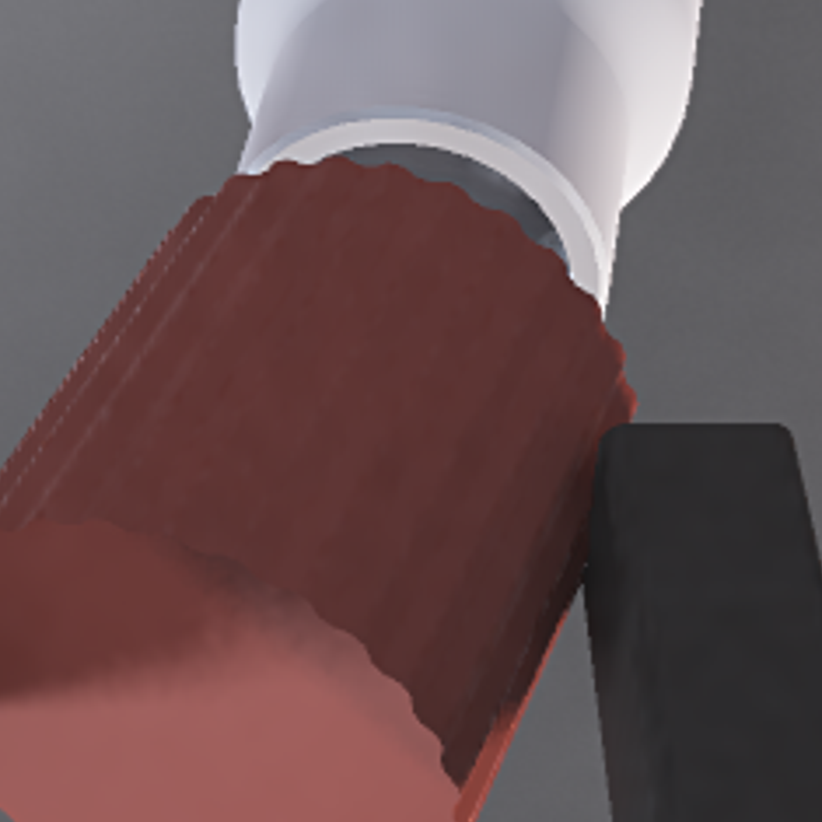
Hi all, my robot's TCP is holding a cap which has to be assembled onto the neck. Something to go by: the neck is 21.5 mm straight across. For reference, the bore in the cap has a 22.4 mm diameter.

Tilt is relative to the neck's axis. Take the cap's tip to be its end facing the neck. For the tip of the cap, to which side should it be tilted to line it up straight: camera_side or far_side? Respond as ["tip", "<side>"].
["tip", "far_side"]
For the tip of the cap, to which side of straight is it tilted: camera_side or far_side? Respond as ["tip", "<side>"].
["tip", "camera_side"]
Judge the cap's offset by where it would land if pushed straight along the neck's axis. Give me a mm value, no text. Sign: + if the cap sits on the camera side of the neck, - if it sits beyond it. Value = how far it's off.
1.0
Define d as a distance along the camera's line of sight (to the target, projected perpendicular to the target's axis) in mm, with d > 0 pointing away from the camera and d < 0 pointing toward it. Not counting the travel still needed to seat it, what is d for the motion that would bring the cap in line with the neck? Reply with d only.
1.0
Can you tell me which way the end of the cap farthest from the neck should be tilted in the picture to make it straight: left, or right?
Right
